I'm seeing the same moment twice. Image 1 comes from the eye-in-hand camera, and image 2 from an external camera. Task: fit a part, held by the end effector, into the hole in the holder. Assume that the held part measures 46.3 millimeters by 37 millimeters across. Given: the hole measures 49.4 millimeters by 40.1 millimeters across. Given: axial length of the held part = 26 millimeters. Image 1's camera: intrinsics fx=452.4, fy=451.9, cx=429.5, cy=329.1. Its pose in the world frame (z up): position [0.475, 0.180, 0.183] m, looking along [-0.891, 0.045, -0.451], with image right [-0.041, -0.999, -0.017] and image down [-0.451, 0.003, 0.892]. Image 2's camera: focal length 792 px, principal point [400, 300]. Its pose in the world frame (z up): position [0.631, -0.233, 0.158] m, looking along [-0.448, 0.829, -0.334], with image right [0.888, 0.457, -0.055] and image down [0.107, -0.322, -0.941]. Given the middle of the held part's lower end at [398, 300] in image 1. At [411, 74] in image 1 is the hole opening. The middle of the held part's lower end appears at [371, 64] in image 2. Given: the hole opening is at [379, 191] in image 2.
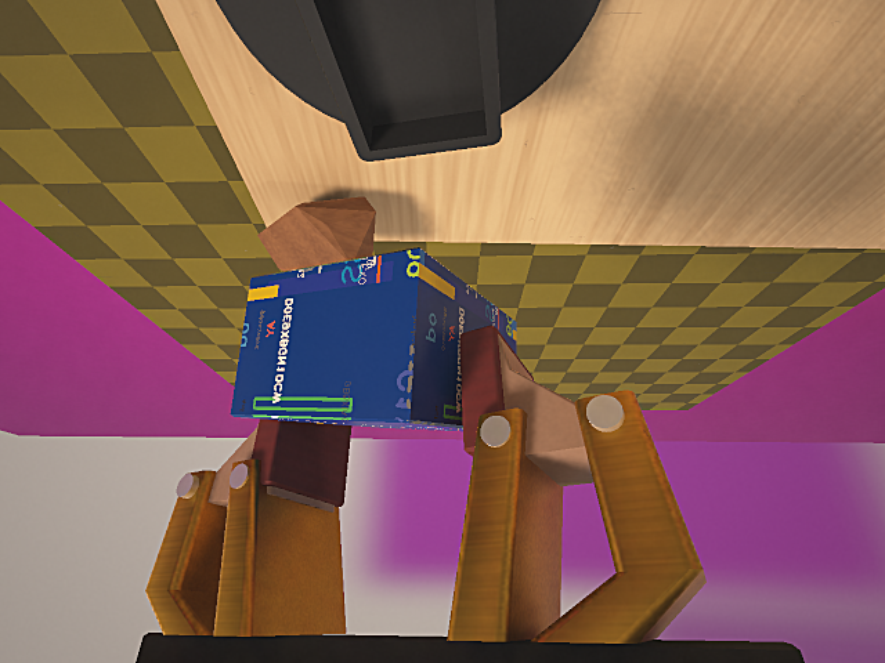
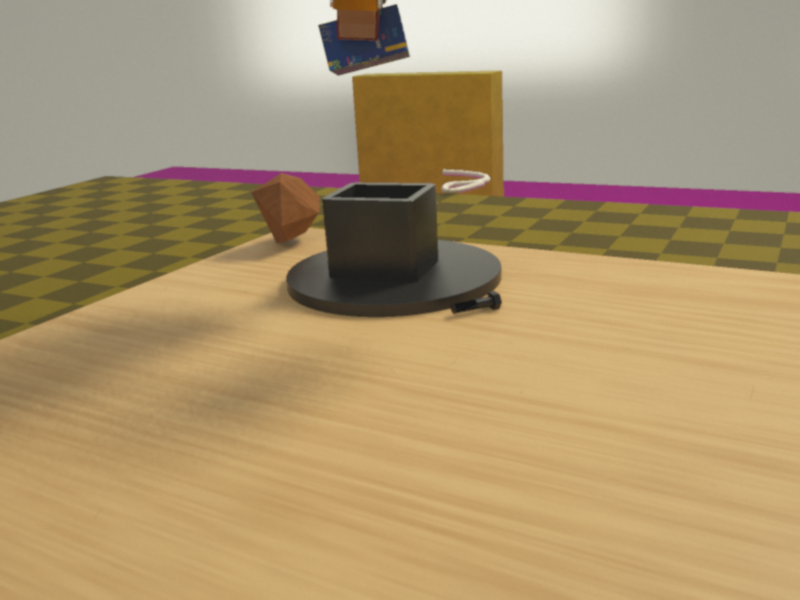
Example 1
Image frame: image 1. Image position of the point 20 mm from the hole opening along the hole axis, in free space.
[408, 121]

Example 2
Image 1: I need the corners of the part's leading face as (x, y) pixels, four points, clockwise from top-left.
[254, 276], [419, 247], [514, 320], [387, 330]

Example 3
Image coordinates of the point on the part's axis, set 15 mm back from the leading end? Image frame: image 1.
[393, 370]

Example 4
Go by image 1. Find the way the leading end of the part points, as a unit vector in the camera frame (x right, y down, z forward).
[0.05, -0.97, 0.23]

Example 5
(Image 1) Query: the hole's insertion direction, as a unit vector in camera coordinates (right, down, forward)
[0.02, -0.89, 0.45]

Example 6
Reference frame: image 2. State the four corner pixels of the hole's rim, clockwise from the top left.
[330, 197], [355, 184], [427, 185], [407, 199]

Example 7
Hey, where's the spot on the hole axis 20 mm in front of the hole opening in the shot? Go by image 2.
[377, 158]

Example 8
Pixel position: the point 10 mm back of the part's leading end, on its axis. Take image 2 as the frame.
[367, 46]

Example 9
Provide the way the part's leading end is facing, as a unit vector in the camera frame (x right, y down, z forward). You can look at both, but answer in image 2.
[0.24, 0.95, 0.19]

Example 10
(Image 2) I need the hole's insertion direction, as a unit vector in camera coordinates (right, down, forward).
[0.06, 0.94, 0.33]

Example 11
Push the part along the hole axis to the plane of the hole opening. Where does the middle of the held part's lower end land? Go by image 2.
[379, 191]

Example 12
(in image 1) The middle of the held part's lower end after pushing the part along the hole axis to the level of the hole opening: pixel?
[411, 75]

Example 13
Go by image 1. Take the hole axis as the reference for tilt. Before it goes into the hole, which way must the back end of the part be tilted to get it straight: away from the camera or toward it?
The back end must be tilted 14° toward the camera.

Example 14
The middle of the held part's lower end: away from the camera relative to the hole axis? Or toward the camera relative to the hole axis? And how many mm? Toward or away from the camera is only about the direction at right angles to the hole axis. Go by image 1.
0 mm

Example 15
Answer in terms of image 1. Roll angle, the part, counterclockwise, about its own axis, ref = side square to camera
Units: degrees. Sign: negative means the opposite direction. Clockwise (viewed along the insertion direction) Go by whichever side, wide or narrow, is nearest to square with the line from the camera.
33

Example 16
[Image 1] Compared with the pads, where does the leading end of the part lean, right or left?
right

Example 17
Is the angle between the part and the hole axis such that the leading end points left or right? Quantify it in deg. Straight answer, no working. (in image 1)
right, 1°

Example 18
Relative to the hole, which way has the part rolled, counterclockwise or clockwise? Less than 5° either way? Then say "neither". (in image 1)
counterclockwise

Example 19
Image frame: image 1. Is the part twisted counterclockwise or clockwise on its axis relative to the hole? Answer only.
counterclockwise

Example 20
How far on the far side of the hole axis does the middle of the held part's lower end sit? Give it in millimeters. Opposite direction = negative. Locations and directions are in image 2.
0
